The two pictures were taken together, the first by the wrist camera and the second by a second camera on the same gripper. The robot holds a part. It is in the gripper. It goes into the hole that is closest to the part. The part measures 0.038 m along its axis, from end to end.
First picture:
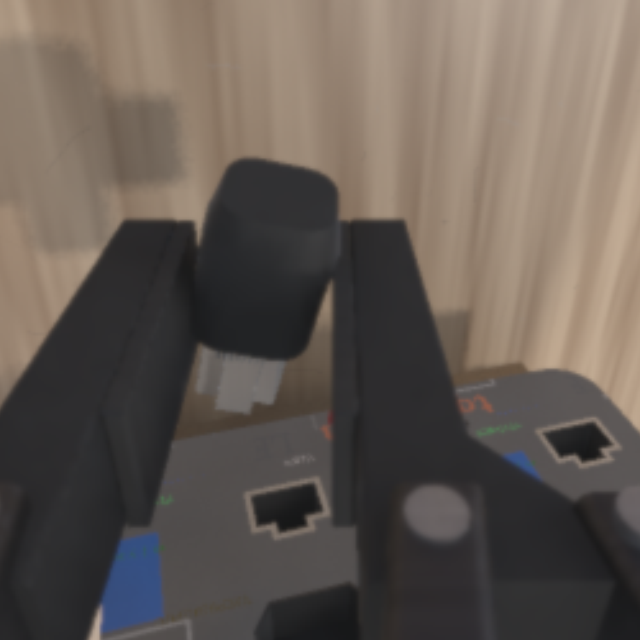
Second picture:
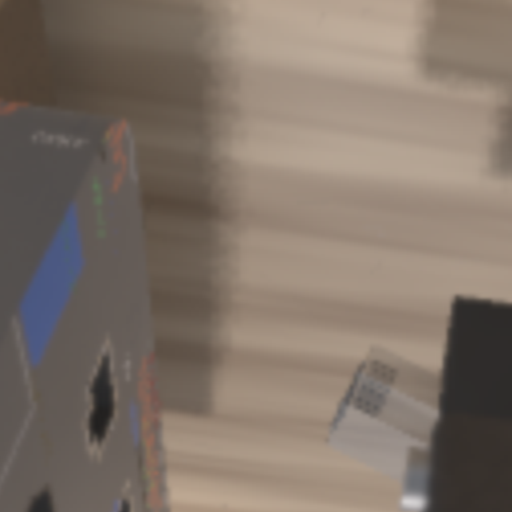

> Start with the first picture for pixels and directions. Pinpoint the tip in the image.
(236, 381)
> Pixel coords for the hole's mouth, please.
(286, 503)
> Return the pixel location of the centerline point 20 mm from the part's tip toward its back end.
(257, 295)
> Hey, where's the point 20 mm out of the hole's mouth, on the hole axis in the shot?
(282, 420)
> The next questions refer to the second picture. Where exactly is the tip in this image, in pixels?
(349, 394)
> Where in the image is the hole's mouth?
(103, 399)
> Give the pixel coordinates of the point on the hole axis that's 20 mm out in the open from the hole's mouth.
(267, 420)
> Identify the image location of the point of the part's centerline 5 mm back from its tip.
(387, 412)
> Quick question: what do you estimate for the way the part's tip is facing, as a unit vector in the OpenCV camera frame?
[-0.90, -0.44, 0.02]
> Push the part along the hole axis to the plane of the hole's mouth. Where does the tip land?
(98, 360)
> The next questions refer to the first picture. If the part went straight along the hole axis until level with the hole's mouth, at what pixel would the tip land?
(249, 510)
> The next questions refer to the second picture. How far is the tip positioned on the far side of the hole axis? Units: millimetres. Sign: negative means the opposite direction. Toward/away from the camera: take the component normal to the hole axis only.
-4.9
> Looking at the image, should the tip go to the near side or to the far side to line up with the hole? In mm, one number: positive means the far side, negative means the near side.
4.9
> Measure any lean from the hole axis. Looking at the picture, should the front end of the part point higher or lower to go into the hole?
lower
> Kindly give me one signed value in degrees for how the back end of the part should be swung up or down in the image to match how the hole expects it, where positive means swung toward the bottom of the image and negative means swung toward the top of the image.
-19°
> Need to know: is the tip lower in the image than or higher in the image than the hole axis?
higher
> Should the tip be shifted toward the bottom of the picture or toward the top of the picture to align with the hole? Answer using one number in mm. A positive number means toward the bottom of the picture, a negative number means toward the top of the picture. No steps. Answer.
4.4
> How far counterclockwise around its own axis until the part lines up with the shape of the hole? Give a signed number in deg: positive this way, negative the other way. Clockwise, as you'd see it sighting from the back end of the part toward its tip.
15
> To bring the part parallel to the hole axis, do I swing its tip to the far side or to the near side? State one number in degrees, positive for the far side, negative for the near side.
-3
